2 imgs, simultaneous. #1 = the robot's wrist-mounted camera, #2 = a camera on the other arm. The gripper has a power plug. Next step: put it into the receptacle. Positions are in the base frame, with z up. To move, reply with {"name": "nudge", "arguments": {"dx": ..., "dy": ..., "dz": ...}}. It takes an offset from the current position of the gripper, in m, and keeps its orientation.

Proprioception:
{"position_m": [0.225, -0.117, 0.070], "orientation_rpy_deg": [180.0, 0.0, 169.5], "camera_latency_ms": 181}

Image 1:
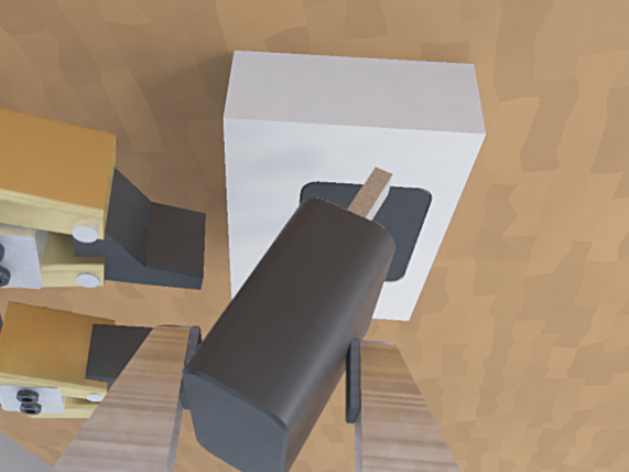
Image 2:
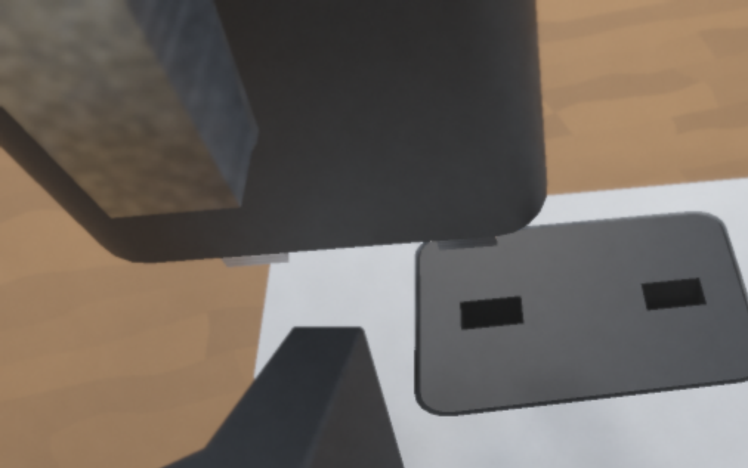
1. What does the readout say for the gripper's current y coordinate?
-0.117 m

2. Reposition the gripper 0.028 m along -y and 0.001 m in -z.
{"name": "nudge", "arguments": {"dx": 0.000, "dy": -0.028, "dz": -0.001}}

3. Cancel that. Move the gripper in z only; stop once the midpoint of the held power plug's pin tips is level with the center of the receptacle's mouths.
{"name": "nudge", "arguments": {"dx": 0.000, "dy": 0.000, "dz": -0.012}}

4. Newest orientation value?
[180.0, 0.0, 169.5]
